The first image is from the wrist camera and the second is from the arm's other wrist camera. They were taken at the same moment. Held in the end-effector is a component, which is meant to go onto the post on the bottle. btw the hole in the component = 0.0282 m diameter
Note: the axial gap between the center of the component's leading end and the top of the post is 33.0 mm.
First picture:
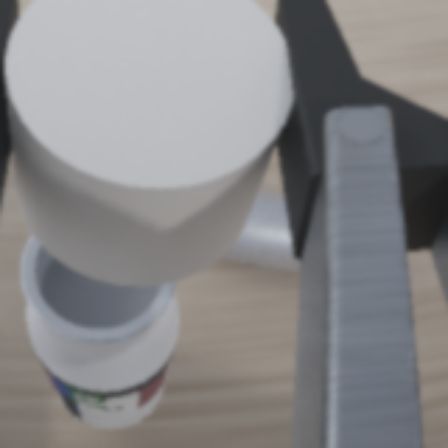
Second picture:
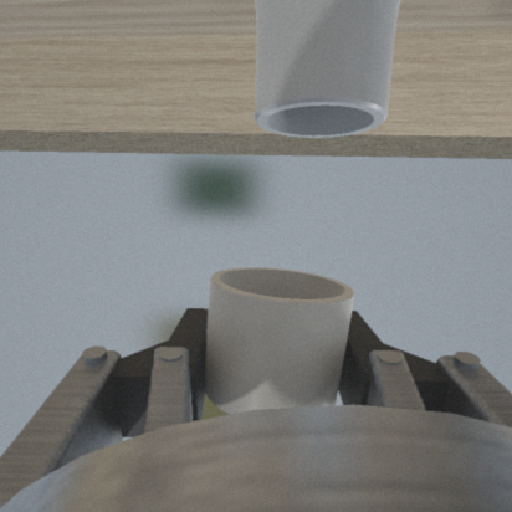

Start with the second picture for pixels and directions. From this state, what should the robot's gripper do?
Tilt the component's rear end 4° to the right and 6° toward the viewer, pivoting on its leading end. Move the component 6.0 mm to the right and 2.4 mm toward the viewer. Then guide it straight on.
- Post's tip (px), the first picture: (98, 270)
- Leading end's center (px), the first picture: (134, 180)
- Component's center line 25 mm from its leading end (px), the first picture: (150, 73)
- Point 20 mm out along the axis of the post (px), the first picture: (95, 231)
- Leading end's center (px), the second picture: (281, 282)
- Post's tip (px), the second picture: (318, 122)
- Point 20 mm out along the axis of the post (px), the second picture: (312, 223)
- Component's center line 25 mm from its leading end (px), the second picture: (270, 381)
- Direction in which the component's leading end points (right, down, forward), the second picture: [0.08, -0.95, -0.30]
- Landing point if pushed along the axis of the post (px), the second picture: (289, 126)
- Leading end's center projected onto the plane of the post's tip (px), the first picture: (132, 254)
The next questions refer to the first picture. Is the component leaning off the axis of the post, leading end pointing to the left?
Yes
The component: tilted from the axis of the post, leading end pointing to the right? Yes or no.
No
